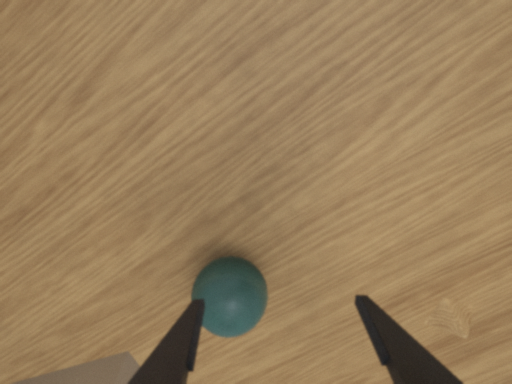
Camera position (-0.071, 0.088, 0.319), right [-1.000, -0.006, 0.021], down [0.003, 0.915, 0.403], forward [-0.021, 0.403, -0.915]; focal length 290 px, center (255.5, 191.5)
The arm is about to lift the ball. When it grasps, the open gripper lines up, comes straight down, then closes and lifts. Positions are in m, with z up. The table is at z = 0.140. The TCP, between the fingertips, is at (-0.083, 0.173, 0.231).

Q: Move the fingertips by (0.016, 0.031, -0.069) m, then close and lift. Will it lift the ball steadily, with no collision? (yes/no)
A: no

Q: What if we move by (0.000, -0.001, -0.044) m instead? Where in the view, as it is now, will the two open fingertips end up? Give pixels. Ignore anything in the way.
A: (216, 238) and (327, 235)
